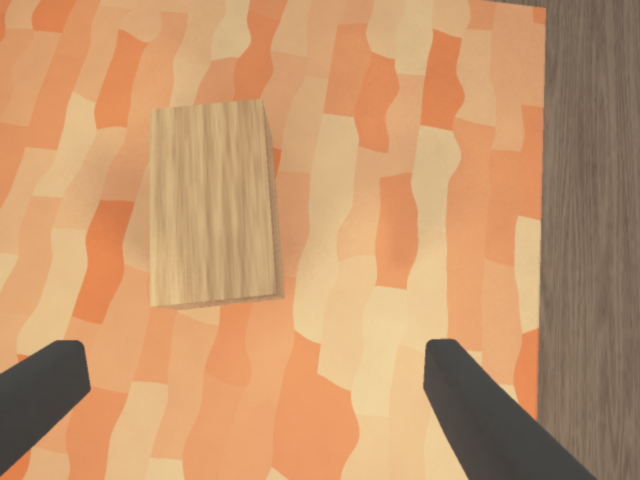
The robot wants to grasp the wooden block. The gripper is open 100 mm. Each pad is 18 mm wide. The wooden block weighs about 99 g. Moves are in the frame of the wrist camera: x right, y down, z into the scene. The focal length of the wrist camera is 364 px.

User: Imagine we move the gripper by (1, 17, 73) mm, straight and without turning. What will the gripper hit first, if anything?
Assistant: The table
